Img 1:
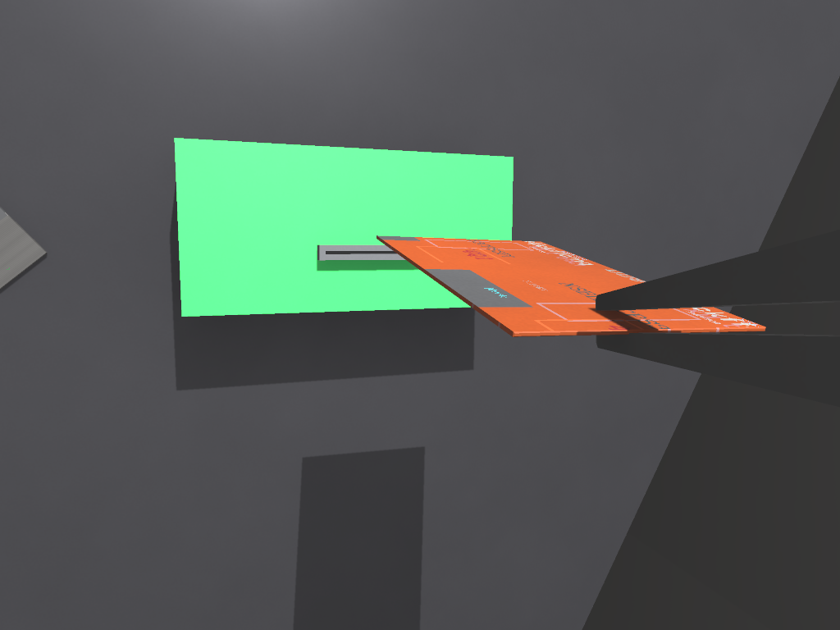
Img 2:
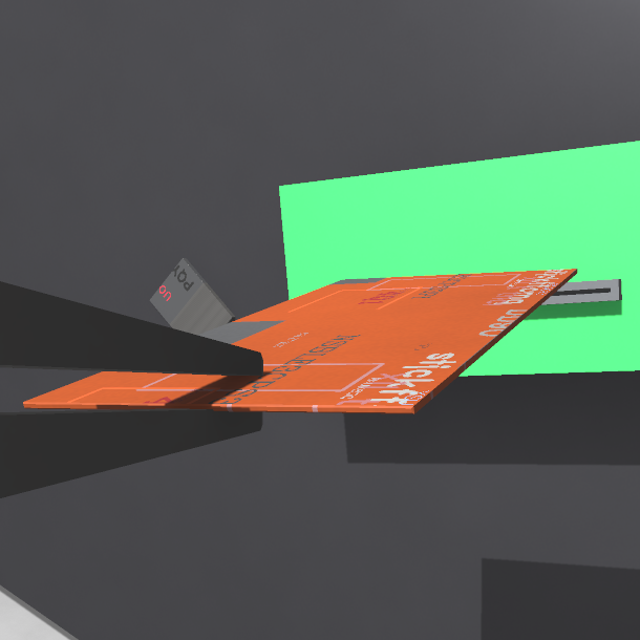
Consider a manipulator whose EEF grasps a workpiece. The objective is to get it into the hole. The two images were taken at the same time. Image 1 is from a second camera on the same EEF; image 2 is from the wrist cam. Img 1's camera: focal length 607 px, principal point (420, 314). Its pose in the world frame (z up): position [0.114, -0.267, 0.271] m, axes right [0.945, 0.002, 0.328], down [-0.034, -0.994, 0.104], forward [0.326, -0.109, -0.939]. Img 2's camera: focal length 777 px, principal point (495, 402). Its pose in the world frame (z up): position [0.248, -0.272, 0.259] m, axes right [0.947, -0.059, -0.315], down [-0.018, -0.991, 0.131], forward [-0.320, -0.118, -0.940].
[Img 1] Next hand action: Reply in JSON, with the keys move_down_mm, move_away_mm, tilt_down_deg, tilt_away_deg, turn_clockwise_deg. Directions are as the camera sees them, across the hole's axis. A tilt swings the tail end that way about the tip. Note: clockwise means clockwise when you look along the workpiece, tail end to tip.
{"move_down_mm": 4.1, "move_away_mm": -3.9, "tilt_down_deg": -11, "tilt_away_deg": 0, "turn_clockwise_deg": -2}
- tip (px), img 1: (462, 240)
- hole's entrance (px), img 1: (394, 252)
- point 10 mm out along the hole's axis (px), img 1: (402, 252)
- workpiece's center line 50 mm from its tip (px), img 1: (546, 281)
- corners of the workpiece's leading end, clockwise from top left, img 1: (381, 235), (536, 241), (536, 244), (380, 238)
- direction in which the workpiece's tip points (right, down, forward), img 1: [-0.32, -0.30, 0.90]
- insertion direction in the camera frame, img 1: [-0.33, -0.10, 0.94]
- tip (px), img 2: (454, 276)
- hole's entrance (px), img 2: (516, 296)
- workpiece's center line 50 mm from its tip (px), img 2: (345, 332)
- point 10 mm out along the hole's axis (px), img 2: (506, 296)
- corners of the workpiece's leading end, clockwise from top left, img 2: (348, 279), (571, 268), (571, 273), (348, 283)
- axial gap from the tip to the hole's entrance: 58.6 mm
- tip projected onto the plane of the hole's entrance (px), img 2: (529, 280)
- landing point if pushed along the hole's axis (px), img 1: (403, 241)

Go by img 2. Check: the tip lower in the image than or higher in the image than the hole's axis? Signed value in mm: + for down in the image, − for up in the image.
-4.5
